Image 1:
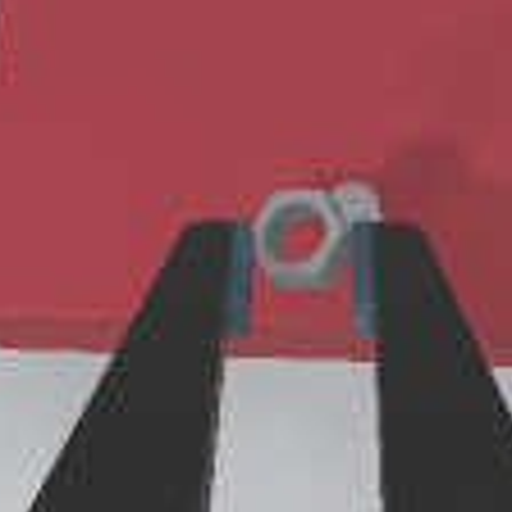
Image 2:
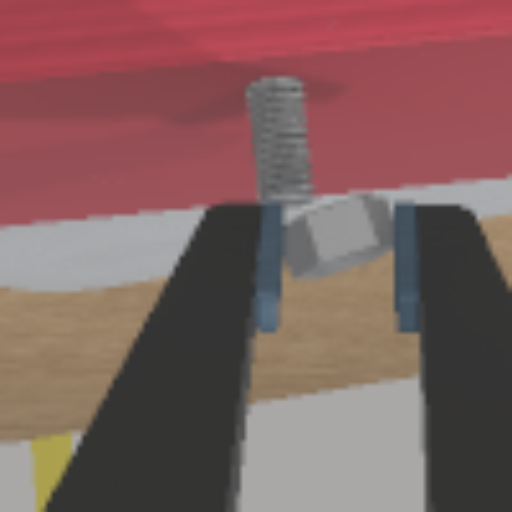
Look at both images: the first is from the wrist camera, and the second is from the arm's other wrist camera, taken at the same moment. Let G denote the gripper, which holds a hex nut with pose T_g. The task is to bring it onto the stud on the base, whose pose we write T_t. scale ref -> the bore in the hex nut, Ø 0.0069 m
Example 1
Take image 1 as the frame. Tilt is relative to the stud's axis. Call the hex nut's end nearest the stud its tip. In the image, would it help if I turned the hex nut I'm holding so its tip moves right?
No

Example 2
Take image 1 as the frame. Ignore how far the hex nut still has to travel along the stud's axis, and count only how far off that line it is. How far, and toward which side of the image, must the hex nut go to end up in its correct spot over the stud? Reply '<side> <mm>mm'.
right 5.8mm

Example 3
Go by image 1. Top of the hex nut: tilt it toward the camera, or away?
Toward

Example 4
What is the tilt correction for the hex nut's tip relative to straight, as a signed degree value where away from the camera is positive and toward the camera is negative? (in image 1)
+5°

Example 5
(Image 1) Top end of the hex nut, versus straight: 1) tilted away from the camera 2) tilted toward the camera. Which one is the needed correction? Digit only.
2

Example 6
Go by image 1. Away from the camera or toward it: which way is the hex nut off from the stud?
toward

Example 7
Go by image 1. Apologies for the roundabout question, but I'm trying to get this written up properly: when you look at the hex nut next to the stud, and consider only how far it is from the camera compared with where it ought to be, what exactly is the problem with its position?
It's too close to the camera
